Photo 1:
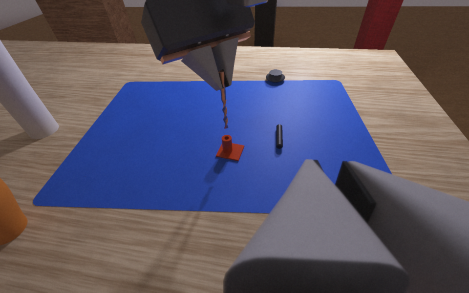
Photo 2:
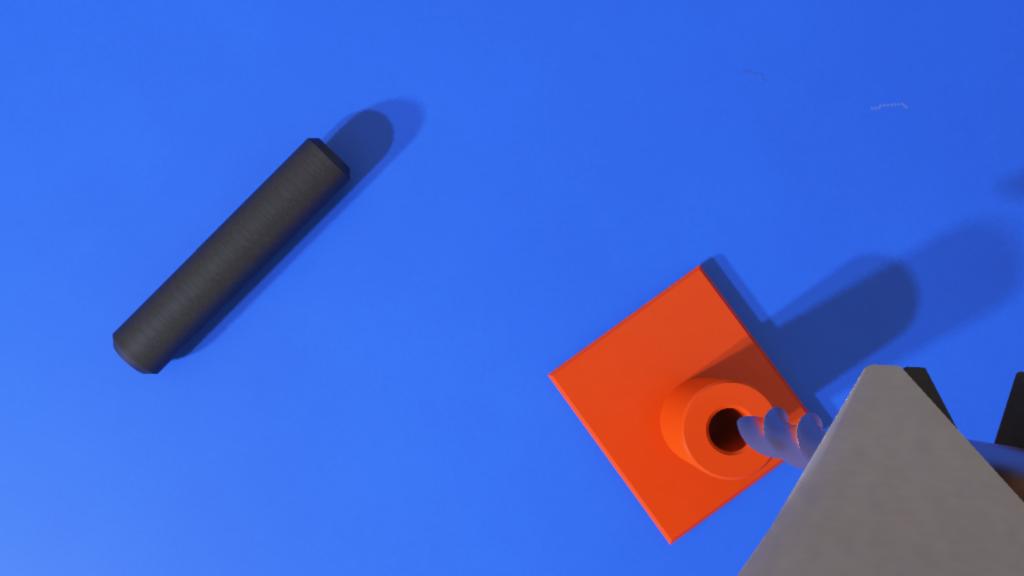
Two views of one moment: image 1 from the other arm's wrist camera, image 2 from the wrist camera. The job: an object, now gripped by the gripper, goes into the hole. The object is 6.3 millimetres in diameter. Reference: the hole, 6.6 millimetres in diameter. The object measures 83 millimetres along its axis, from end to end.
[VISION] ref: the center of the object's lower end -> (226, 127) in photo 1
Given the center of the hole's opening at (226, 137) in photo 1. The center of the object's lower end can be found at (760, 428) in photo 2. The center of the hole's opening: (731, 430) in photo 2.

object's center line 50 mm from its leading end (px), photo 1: (223, 96)
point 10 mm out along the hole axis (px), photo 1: (226, 132)
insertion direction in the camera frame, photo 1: [0.04, 0.72, 0.69]
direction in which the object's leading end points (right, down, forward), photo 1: [0.04, 0.72, 0.69]
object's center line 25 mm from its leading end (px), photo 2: (810, 441)
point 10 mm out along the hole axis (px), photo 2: (744, 434)
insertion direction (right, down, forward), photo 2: [0.01, 0.07, 1.00]
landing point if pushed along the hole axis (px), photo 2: (731, 419)
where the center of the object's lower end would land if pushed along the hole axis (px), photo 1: (227, 138)
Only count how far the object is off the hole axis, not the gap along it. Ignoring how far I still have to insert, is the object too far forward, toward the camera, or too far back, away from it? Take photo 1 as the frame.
It's too far forward.
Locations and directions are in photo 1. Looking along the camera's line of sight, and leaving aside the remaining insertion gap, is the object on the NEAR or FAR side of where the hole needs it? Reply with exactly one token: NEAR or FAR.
NEAR
